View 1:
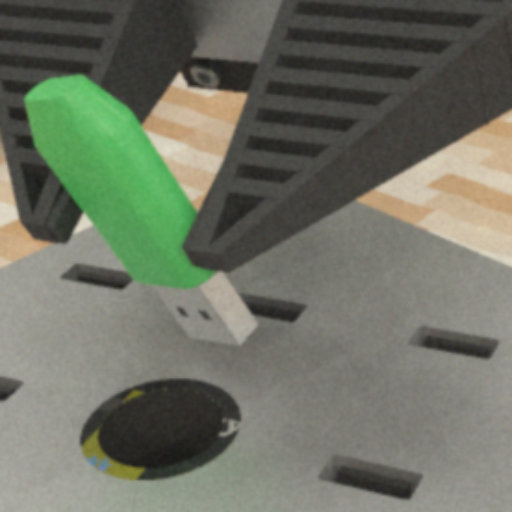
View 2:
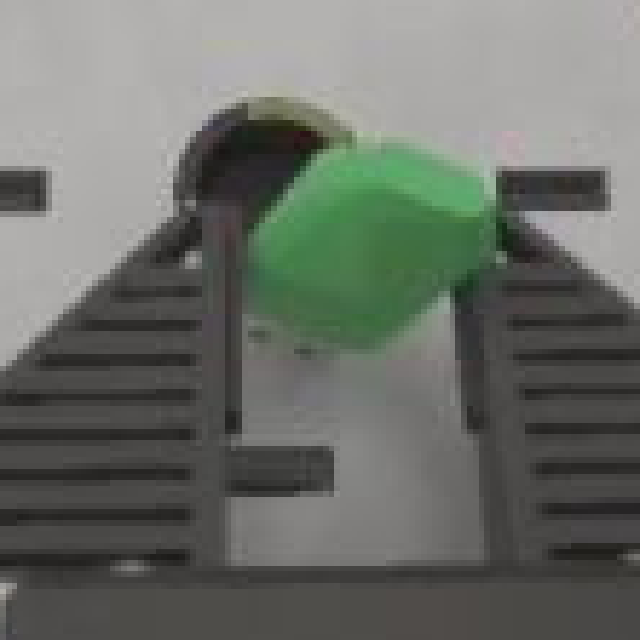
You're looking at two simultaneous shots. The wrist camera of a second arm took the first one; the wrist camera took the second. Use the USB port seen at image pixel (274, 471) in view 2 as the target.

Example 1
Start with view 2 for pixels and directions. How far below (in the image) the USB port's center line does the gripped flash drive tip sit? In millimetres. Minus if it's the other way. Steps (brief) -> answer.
Leading end at (269, 343), USB port at (274, 471)
Gap along the axis ≈ 4.0 mm
Pushed straight in, it lands at (268, 350)
Its miss has a component of 121.0 px up in the image
Scale that way ≈ 9.22 px/mm
Offset = 121.0 / 9.22 = 13.1 mm
=> -13.1
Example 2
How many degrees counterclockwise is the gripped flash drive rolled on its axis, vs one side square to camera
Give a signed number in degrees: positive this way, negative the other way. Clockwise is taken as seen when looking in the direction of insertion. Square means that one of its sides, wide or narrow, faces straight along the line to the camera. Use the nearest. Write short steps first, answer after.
Across its leading end, its midline runs from (216, 325) to (320, 362)
Square to the camera, that would run from (228, 304) to (309, 383)
So it's rolled about 27° counterclockwise
=> 27
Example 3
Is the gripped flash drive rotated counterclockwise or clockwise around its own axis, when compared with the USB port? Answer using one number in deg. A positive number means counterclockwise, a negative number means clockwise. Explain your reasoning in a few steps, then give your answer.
Across its leading end, its midline runs from (216, 325) to (320, 362)
Matched to the USB port, that would run from (214, 339) to (321, 348)
So it's rolled about 16° clockwise
=> -16
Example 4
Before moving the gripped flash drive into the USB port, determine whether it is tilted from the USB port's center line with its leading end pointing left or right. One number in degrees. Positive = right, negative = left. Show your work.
Leading end at (269, 343)
30 mm back along its center line: (378, 231)
If it were straight, that would be at (271, 285)
The difference has a component of 109.2 px right
At about 11.23 px/mm, that's 109.2 / 11.23 = 9.7 mm
Its tail end leans asin(9.7 / 30) = 19° that way, so its leading end points left
=> -19
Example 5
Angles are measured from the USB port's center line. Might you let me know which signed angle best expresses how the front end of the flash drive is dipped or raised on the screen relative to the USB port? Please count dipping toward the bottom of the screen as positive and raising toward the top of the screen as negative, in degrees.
+11°
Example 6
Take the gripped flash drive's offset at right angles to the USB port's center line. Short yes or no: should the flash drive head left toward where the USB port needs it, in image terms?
No
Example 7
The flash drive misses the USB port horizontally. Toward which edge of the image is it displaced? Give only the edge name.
left
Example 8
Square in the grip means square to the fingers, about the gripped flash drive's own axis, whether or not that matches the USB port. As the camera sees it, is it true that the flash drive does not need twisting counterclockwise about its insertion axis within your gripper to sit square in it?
No
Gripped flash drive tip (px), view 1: (223, 331)
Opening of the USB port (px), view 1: (264, 307)
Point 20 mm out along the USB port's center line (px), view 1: (247, 190)
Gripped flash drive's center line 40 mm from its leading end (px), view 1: (59, 96)
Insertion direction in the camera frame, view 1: [0.07, 0.77, 0.63]
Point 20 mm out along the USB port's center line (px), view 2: (276, 451)
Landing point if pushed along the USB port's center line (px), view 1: (227, 354)
